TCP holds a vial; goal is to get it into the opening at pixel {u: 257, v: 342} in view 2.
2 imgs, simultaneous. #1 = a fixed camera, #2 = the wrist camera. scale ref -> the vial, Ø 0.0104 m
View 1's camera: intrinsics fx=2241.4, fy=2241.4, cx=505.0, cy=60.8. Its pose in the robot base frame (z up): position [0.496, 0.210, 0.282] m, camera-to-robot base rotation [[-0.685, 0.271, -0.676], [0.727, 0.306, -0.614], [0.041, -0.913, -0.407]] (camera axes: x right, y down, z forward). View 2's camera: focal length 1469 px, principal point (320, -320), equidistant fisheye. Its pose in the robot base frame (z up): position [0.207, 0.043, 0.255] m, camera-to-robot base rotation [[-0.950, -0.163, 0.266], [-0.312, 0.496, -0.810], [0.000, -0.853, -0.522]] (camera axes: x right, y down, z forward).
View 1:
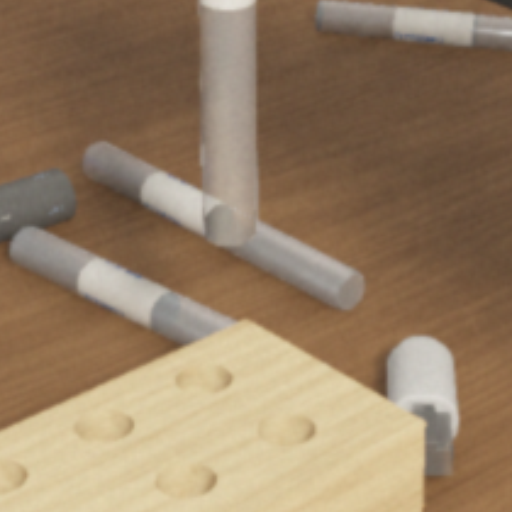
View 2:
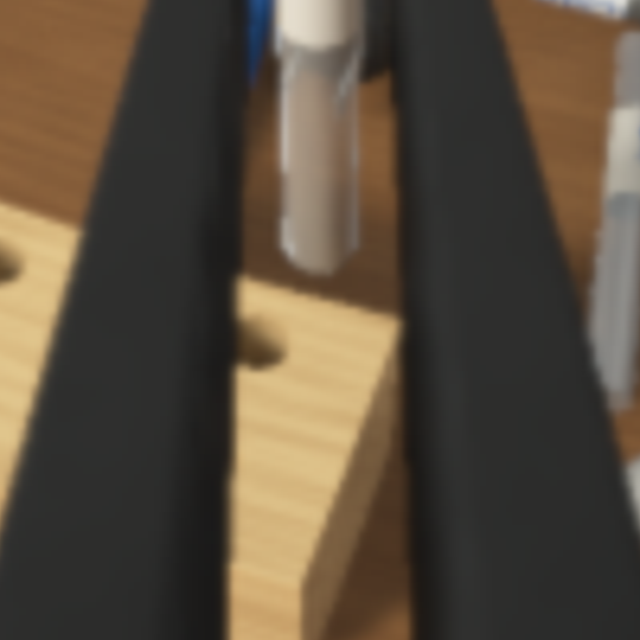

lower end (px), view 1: (230, 235)
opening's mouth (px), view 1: (203, 379)
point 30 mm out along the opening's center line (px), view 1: (201, 243)
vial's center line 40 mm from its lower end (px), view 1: (227, 45)
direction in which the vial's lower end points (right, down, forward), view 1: [-0.04, 0.91, 0.41]
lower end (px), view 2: (319, 247)
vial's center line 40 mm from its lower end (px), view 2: (319, 68)
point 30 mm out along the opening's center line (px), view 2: (251, 235)
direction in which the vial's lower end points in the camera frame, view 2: [0.00, 0.85, 0.52]
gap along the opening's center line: 26.9 mm
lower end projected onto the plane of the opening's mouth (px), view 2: (319, 342)
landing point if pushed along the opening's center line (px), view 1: (231, 354)
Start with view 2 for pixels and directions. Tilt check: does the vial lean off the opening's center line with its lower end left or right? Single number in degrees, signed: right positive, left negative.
0
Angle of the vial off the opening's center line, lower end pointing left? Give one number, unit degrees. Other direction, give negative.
0
